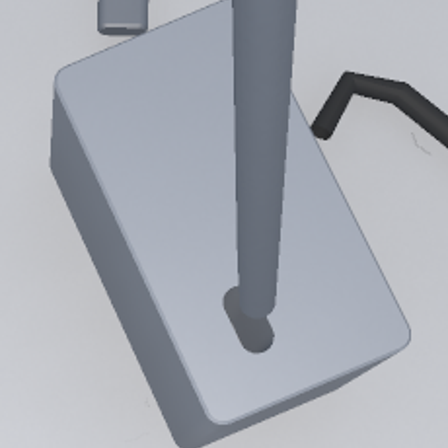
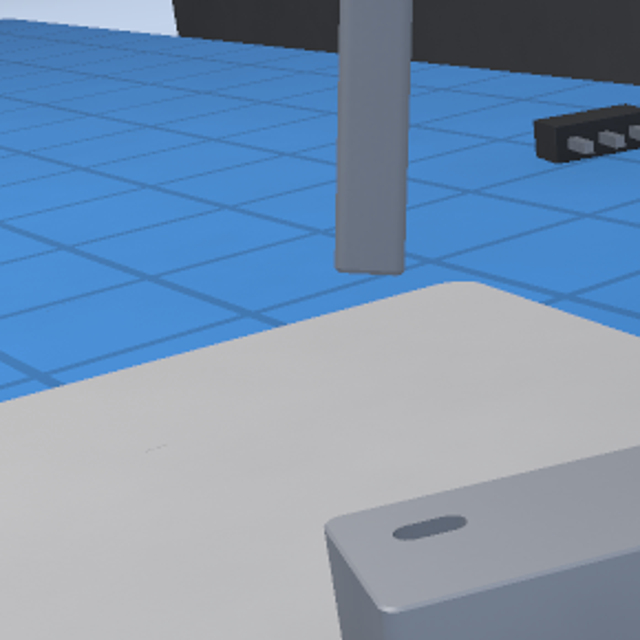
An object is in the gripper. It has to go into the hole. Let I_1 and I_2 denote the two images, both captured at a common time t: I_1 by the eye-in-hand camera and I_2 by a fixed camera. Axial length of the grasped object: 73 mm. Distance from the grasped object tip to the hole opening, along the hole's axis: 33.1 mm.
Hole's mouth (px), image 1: (248,319)
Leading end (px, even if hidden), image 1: (256,281)
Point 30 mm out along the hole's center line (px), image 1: (309,248)
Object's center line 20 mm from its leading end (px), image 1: (258,186)
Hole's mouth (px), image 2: (430,527)
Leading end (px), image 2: (369,273)
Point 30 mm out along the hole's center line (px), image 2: (402,309)
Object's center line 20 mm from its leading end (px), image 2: (373,110)
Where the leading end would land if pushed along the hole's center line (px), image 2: (401,509)
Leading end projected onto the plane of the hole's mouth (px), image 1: (201,351)

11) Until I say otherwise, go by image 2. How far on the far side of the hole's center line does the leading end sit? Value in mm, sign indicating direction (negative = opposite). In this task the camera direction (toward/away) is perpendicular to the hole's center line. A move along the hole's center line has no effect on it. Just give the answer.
7.1

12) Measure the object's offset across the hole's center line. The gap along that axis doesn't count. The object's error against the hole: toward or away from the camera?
Away

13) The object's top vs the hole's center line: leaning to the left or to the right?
Right

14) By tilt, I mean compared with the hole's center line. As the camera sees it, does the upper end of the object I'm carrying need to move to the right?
No

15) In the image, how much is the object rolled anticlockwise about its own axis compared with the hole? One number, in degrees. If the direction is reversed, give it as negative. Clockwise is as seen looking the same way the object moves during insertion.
-22.8

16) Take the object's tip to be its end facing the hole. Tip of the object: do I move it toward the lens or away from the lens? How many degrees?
Away from the lens, 10.7°

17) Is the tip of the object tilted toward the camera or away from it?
toward

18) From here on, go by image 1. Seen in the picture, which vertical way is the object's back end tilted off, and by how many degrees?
Up, 7.5°

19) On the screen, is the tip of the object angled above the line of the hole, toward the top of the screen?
No
